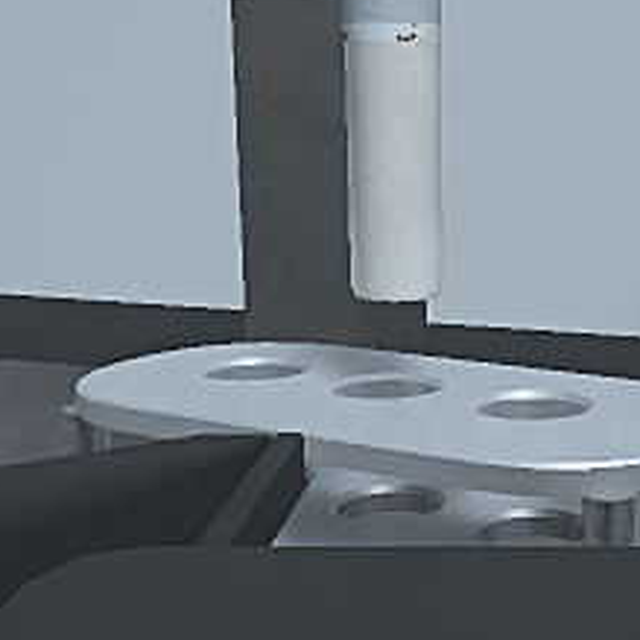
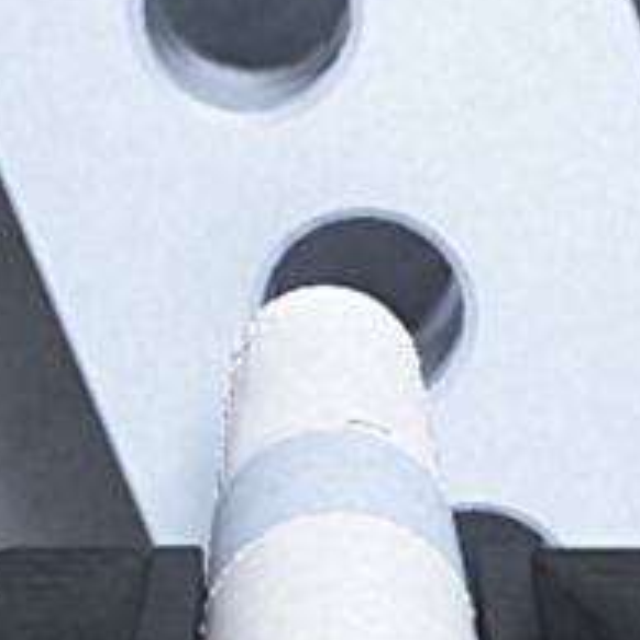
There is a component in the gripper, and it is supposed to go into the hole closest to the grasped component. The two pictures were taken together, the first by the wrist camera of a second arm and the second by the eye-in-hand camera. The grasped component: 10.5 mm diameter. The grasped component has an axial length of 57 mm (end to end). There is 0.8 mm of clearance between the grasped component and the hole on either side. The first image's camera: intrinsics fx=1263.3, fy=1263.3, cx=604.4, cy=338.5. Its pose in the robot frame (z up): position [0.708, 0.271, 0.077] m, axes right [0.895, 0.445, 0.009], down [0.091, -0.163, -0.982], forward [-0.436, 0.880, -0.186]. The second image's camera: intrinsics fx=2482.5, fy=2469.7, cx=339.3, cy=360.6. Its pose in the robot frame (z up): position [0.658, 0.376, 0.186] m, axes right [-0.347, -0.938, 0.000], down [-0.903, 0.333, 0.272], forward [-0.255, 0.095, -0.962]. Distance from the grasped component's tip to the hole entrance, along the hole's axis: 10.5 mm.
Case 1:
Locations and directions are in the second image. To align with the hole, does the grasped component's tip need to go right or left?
Right
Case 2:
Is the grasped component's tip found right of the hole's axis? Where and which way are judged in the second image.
No
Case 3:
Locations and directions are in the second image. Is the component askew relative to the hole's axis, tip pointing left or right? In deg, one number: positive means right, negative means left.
-1
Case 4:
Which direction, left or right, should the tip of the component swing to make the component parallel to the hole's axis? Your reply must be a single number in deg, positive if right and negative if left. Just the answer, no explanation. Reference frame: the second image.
1
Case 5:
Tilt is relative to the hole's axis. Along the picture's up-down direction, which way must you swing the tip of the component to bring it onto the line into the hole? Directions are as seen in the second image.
Upward
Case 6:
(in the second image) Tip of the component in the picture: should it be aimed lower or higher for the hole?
higher
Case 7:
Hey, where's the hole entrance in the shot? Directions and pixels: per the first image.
(385, 385)
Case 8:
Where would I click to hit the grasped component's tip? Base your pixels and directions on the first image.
(397, 293)
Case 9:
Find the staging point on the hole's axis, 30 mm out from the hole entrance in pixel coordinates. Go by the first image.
(379, 123)
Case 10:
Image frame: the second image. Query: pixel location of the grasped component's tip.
(323, 376)
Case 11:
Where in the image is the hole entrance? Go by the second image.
(362, 319)
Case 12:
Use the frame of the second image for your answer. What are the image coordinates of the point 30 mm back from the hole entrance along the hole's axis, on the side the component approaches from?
(368, 480)
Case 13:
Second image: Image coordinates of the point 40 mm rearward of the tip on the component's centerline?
(336, 619)
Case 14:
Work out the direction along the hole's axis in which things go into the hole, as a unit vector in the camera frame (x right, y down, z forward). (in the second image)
[0.00, -0.27, 0.96]
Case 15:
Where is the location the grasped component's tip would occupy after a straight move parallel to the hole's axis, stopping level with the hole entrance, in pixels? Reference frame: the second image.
(324, 327)
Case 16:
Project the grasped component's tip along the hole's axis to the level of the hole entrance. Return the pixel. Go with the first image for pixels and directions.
(399, 381)
